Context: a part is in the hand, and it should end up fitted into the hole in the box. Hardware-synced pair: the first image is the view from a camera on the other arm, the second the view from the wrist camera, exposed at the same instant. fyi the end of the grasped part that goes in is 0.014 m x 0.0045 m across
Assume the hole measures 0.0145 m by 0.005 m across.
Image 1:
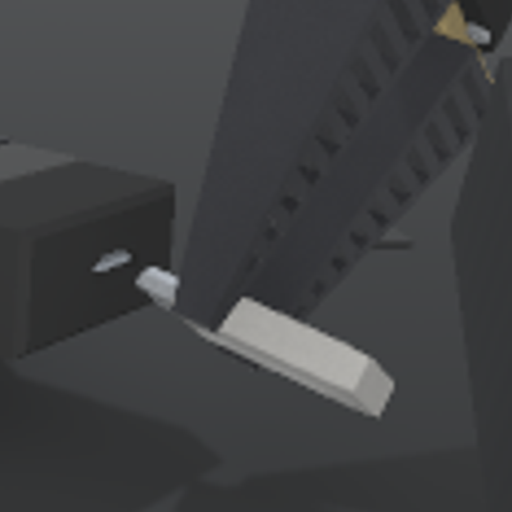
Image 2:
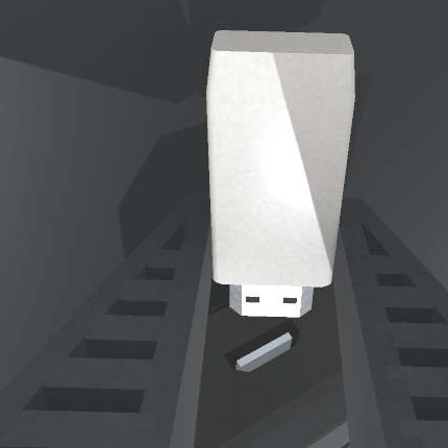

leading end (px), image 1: (155, 285)
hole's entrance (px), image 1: (116, 263)
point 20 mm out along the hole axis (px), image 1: (206, 286)
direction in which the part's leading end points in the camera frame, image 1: [-0.83, -0.36, 0.43]
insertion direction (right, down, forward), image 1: [-0.87, -0.20, 0.45]
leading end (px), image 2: (270, 307)
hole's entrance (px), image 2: (265, 346)
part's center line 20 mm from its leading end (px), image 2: (274, 217)
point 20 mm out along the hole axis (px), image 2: (276, 282)
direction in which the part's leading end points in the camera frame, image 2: [-0.02, 0.84, 0.53]
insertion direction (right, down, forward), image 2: [-0.09, 0.75, 0.66]
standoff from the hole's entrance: 9.6 mm
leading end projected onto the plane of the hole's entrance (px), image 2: (265, 336)
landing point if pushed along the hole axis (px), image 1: (112, 274)

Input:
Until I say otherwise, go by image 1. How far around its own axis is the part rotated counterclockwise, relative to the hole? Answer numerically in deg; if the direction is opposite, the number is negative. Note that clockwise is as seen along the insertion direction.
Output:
-34

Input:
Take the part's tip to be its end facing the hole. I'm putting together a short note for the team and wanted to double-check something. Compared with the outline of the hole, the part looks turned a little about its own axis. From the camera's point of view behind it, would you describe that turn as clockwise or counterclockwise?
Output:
Clockwise

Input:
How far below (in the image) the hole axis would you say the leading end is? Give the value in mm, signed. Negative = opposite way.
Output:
2.1

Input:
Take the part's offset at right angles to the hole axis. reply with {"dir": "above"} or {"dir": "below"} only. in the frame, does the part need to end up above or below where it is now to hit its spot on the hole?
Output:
{"dir": "above"}

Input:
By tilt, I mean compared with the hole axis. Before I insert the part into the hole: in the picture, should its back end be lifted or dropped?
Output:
Lifted

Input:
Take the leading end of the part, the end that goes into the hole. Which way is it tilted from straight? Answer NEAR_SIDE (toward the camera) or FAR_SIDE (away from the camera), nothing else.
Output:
NEAR_SIDE

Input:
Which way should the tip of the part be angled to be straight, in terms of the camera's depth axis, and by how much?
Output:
Away from the camera, 2°

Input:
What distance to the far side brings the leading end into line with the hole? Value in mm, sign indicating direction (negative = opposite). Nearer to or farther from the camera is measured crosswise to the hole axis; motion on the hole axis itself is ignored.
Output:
0.5

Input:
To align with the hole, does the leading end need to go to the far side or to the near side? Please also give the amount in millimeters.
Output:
far side, 0.5 mm

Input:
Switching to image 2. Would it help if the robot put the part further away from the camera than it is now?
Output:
No

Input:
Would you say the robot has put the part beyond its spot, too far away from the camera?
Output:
Yes
